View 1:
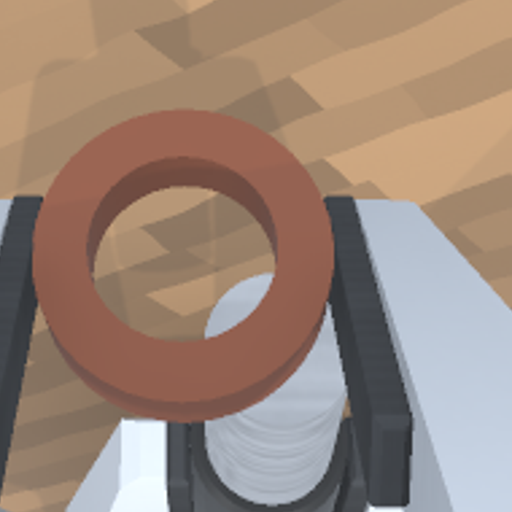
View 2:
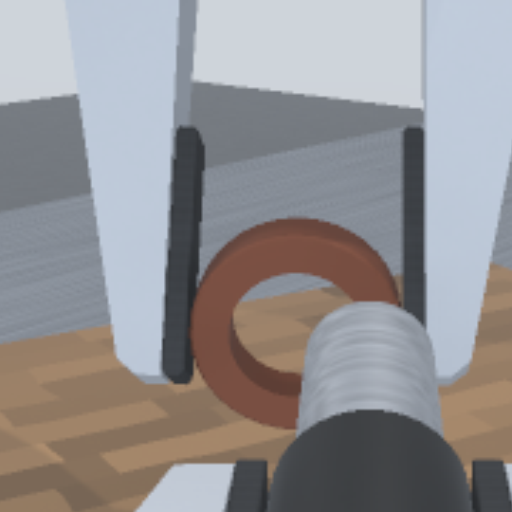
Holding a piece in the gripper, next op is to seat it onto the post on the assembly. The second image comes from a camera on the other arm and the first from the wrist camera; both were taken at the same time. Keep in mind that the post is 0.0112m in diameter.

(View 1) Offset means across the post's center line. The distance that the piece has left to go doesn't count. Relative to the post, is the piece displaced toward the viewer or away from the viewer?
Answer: Away from the viewer
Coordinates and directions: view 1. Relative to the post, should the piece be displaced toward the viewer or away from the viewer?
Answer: Toward the viewer
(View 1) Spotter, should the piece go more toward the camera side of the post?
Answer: Yes
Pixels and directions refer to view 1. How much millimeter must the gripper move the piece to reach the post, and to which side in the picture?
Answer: 6.9 mm to the right
